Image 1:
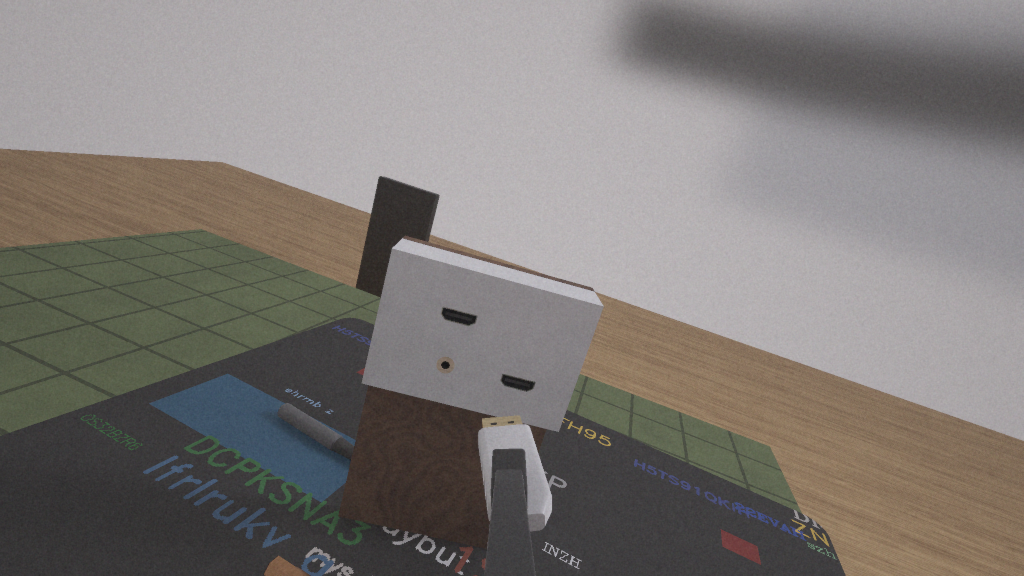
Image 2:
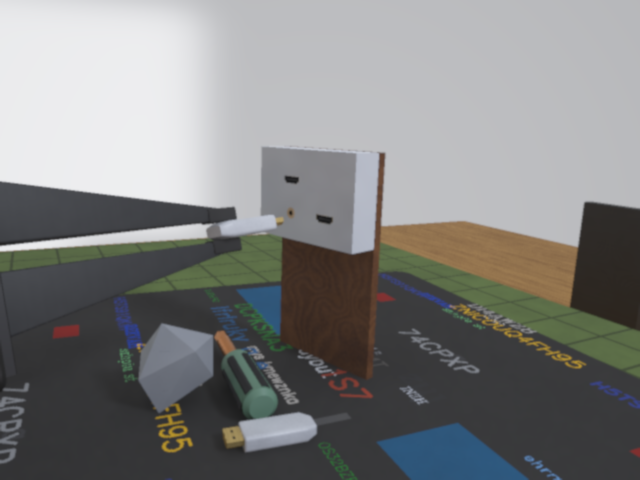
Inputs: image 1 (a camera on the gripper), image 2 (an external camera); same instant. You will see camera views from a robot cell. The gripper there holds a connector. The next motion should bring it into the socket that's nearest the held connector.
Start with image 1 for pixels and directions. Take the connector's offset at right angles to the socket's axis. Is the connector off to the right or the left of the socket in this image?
The left
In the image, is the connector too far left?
Yes
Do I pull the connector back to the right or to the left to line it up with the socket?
right
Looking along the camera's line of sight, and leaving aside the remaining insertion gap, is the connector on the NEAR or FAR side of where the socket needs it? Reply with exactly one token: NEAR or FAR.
NEAR
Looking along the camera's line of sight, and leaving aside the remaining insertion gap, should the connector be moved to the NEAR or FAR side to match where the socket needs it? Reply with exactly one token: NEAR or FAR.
FAR
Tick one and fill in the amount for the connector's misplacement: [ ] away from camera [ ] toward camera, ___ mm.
Toward camera, 3 mm
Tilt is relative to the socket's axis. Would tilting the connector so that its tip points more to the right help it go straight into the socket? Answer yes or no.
yes
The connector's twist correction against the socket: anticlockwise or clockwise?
The twist correction is clockwise.
